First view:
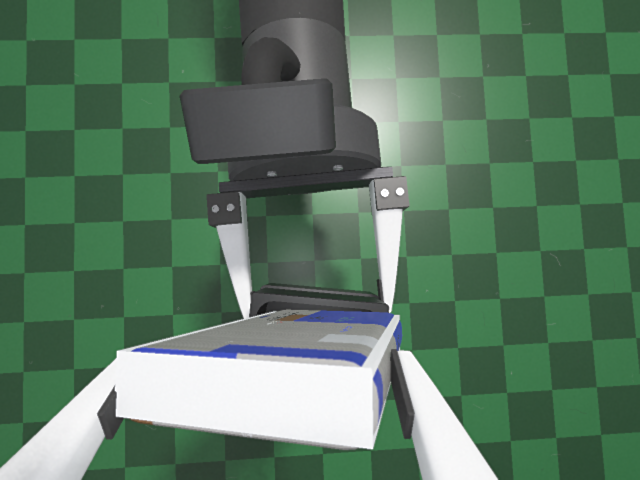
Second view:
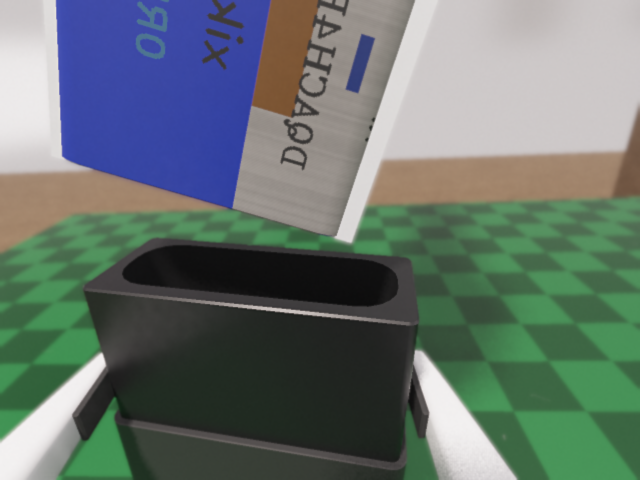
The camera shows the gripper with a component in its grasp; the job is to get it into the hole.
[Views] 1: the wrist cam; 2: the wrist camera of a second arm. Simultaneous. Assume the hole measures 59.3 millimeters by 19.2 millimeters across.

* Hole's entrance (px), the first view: (318, 325)
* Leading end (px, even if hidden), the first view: (335, 329)
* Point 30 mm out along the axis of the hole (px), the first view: (317, 338)
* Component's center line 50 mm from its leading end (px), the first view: (296, 353)
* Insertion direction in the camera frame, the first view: [0.00, 0.07, 1.00]
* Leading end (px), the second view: (213, 187)
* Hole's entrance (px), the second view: (258, 271)
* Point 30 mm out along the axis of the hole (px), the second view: (248, 126)
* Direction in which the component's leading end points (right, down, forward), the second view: [-0.27, 0.86, 0.44]
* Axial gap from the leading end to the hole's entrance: 18.8 mm
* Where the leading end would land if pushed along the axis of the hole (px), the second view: (223, 272)
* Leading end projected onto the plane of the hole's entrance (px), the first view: (333, 322)
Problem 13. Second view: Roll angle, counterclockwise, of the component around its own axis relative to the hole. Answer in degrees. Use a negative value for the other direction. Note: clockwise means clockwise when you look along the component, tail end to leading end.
5
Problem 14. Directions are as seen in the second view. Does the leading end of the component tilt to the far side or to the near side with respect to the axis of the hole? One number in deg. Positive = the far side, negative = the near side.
6
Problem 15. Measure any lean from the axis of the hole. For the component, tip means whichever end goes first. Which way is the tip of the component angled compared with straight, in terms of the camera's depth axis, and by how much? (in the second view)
Away from the camera, 6°
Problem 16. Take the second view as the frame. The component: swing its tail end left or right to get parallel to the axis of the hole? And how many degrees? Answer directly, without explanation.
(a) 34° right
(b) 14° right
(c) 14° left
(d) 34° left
c
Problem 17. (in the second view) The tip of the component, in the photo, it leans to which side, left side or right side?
left
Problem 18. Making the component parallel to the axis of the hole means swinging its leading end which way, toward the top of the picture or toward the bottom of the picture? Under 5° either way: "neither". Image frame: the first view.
neither
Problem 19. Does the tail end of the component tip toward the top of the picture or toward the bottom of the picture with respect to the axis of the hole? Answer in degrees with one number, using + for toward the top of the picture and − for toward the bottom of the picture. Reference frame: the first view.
1
